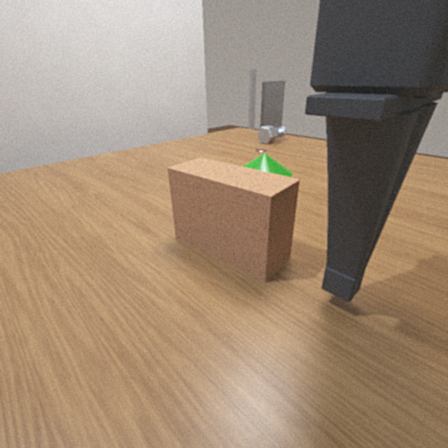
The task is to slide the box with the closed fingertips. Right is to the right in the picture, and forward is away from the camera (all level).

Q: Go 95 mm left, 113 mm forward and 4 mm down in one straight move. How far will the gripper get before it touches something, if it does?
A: About 33 mm
